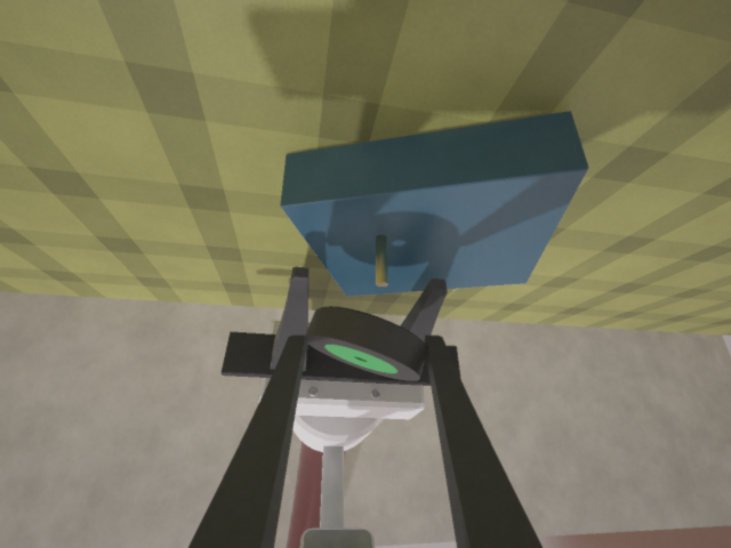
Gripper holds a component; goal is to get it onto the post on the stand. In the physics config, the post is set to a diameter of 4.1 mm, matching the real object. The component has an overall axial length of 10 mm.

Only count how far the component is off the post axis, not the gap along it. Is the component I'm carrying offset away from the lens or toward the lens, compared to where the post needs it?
It's offset away from the lens.
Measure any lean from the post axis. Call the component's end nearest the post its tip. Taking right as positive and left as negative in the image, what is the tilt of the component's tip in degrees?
19°
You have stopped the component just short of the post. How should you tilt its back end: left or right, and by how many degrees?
Right, 19°
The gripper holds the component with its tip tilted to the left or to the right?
The tip is tilted to the right.
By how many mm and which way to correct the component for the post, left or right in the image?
4.2 mm right
